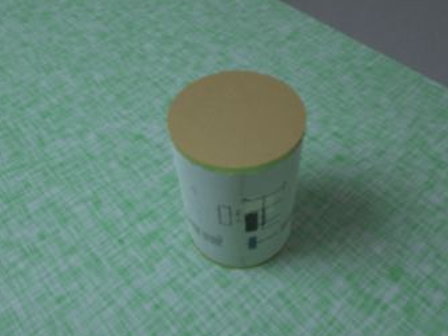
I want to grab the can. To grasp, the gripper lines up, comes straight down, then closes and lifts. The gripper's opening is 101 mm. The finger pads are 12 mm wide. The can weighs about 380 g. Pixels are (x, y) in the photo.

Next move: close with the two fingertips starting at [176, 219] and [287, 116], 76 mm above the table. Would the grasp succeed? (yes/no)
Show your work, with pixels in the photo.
Way in: clear.
The fingers overlap it by 34 mm from their tips.
Width at the pads: 73 mm
Once gripped, the pads press on it head-on.
Weight: about 380 g
Center of mass: [238, 178], 3 mm horizontally from the middle of where it's gripped
The pads can hold that.
Answer: yes
